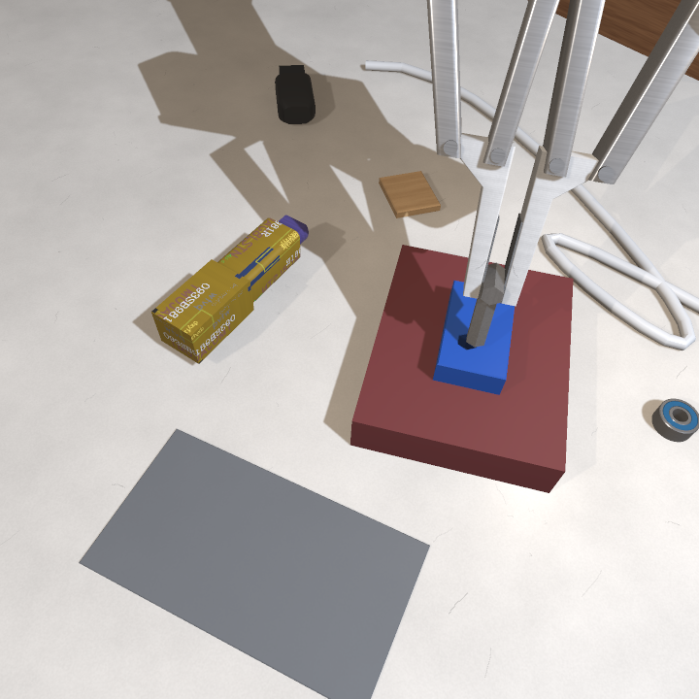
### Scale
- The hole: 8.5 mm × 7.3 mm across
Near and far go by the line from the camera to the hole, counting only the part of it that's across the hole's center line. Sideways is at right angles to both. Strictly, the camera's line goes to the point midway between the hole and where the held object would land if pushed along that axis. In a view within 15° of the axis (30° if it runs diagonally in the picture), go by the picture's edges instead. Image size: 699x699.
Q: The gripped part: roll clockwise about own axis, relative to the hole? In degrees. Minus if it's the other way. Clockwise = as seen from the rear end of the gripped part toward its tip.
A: -1
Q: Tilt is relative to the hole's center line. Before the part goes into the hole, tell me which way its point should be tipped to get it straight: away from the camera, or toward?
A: Away
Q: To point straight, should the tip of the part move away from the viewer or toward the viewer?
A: away
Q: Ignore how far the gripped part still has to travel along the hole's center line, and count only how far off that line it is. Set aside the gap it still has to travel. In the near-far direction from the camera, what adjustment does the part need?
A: Move it farther from the camera.
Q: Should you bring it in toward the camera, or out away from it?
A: Out away from it
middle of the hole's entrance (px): (467, 341)
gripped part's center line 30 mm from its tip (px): (492, 280)
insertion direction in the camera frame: [-0.03, 0.59, 0.81]
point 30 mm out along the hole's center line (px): (483, 290)
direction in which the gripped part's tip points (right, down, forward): [-0.07, 0.72, 0.69]
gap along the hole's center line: 2.8 mm
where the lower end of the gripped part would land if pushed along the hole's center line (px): (473, 345)
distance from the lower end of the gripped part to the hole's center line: 3.0 mm
